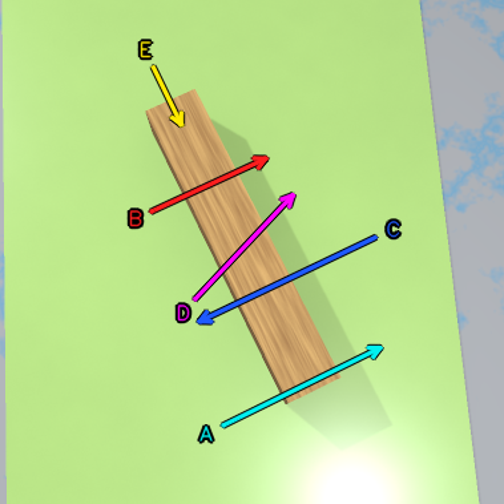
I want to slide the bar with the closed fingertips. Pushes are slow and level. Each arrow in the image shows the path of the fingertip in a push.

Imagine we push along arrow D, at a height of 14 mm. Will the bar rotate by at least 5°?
Yes.
